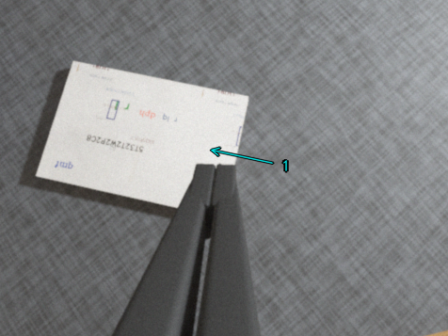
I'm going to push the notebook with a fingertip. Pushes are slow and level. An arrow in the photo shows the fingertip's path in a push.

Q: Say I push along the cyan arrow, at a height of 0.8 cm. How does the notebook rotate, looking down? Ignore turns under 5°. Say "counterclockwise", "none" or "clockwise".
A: none
